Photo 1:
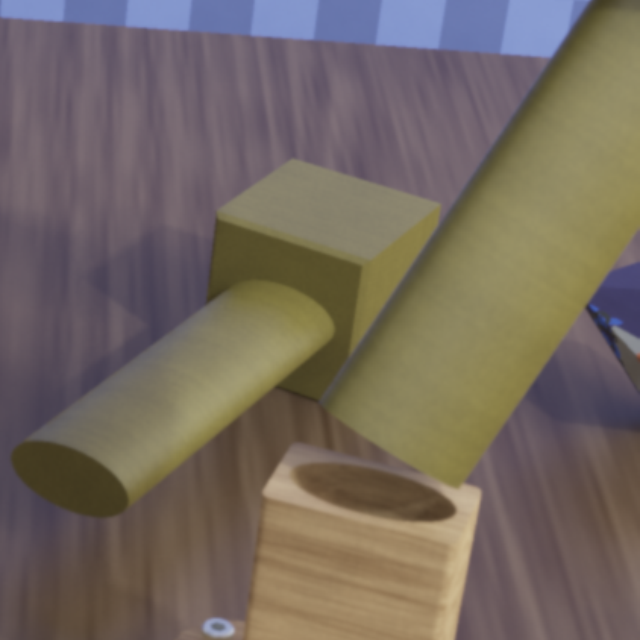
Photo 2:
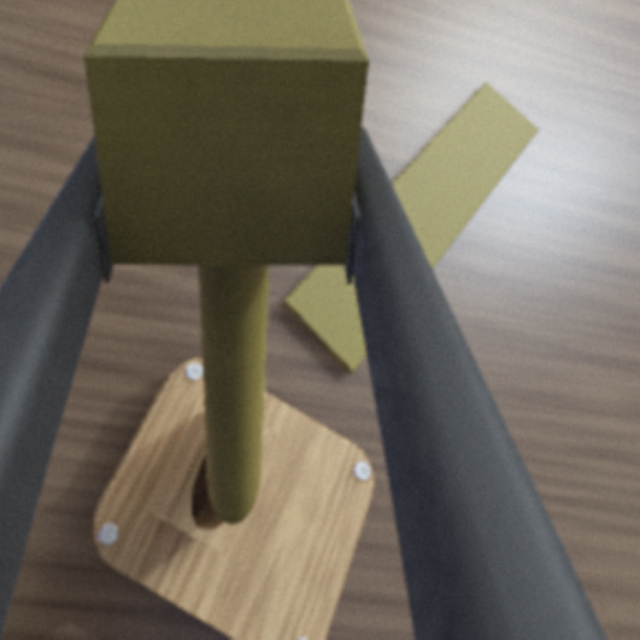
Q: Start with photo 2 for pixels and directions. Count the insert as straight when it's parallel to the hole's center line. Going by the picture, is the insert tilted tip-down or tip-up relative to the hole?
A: tip-down

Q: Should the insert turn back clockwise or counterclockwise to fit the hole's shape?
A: clockwise

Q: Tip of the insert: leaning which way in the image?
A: Right

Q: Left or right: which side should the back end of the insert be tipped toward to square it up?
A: Right

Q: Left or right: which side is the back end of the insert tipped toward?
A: Left

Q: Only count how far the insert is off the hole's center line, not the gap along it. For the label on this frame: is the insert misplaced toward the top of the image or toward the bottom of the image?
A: Top
